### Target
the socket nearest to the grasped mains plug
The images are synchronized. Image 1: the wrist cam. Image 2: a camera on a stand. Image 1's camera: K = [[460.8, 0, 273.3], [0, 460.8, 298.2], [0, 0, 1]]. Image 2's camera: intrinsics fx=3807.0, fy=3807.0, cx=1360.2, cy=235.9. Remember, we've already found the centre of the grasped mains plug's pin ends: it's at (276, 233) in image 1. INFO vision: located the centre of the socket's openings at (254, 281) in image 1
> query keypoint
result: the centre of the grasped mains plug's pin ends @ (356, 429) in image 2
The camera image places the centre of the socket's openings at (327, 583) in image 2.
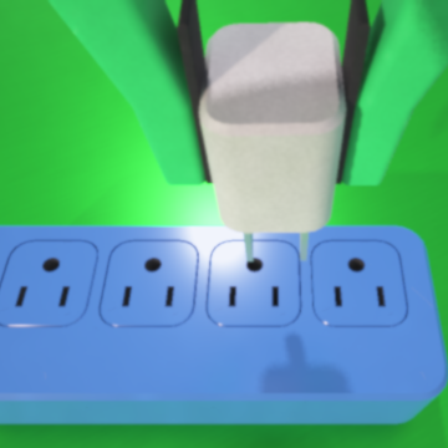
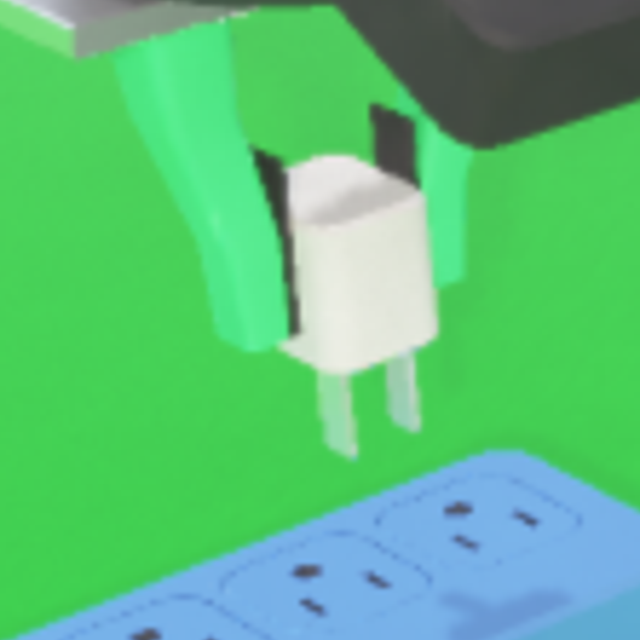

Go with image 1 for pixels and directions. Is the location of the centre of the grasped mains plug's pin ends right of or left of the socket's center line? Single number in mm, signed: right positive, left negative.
6
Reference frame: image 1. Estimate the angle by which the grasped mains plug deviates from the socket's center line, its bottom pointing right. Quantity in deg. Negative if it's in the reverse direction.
1
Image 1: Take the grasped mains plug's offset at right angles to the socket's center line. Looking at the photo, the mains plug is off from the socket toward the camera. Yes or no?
Yes
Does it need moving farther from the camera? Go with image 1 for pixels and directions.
Yes.
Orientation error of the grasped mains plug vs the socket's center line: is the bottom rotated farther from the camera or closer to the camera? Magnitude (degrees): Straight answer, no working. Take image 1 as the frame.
0°
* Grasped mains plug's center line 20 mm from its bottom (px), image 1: (275, 175)
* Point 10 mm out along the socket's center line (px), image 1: (252, 263)
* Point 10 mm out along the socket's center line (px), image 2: (322, 531)
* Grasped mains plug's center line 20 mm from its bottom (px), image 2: (344, 323)
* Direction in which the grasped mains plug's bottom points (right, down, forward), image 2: [-0.01, 0.91, 0.42]
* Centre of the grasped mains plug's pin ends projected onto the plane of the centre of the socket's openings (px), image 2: (369, 575)
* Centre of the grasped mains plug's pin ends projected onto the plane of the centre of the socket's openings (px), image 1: (276, 289)
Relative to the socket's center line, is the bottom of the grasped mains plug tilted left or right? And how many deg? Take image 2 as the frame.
1° right
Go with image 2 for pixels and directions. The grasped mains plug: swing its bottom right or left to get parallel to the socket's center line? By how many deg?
1° left
